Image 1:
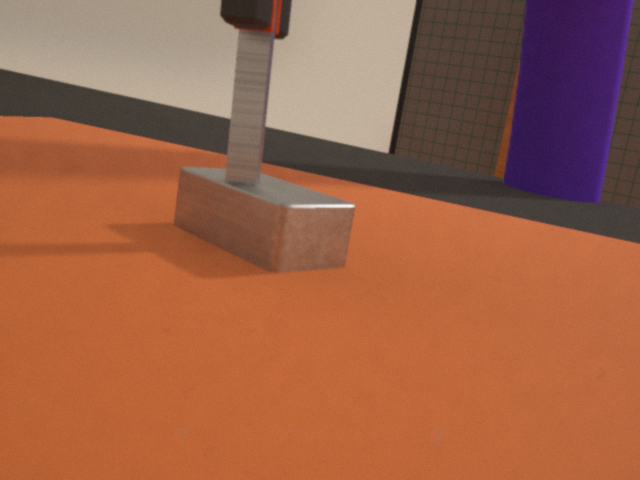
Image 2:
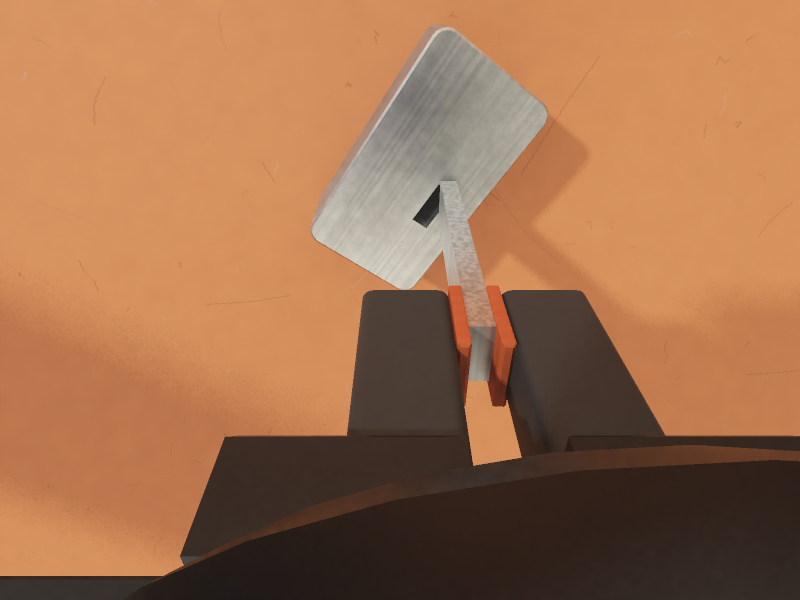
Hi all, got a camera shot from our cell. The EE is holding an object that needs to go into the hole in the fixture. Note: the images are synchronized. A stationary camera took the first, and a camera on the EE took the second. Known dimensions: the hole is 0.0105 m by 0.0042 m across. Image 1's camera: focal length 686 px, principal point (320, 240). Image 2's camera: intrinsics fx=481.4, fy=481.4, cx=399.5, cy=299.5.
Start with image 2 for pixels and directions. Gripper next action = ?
Tilt the object's tail end 3° to the right and 2° nearer to the camera, pivoting on its leading end. Roll it 35° clockwise, as seen from its tail end. Move the object 3.7 mm to the left. Then slide it straight in.
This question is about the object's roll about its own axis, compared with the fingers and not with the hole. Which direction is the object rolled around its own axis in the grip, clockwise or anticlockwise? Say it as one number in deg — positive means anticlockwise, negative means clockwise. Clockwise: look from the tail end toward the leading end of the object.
0
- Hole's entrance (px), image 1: (241, 181)
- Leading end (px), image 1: (242, 182)
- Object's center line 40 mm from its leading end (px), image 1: (255, 50)
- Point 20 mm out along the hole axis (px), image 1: (249, 118)
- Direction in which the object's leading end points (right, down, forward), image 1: [-0.12, 0.98, 0.18]
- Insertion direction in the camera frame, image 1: [-0.16, 0.96, 0.22]
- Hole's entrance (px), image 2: (432, 206)
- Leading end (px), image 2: (447, 201)
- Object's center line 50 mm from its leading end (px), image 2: (473, 330)
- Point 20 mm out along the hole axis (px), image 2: (441, 241)
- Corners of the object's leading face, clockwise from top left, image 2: (440, 181), (456, 181), (453, 221), (438, 221)
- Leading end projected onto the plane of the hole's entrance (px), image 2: (447, 200)
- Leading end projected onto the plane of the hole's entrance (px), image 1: (242, 183)
